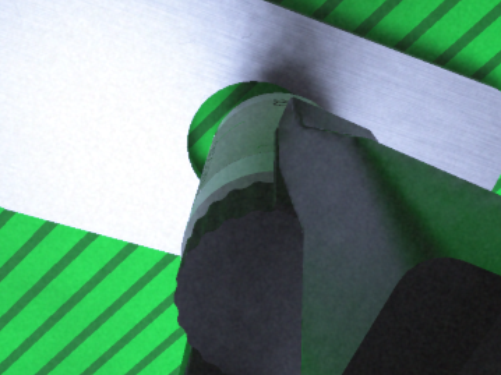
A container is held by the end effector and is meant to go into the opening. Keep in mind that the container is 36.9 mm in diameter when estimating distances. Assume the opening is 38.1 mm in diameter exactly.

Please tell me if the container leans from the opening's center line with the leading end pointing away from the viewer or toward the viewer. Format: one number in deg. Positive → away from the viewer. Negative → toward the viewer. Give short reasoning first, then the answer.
If it were straight, the container would be seen about 23° from end-on
It's seen about 20° from end-on
Its rear end leans 23 - 20 = 3° toward the viewer, so its leading end points away from the viewer
Final answer: 3
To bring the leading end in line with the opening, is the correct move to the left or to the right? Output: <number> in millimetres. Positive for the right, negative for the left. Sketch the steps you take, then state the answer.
Leading end at (278,157), opening at (253,145)
Gap along the axis ≈ 9.2 mm
Pushed straight in, it lands at (275,144)
Its miss has a component of 21.8 px to the right
Scale that way ≈ 3.47 px/mm
Offset = 21.8 / 3.47 = 6.3 mm
Final answer: -6.3
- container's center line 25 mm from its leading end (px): (278,192)
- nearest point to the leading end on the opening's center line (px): (255,158)
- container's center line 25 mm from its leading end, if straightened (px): (287,196)
